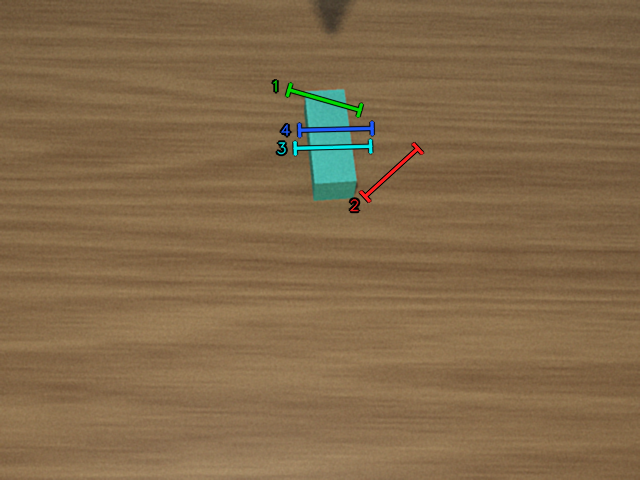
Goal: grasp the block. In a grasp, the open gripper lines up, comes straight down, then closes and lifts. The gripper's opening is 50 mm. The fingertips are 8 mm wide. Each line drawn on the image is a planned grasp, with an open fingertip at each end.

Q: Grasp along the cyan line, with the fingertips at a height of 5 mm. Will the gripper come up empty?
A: No.
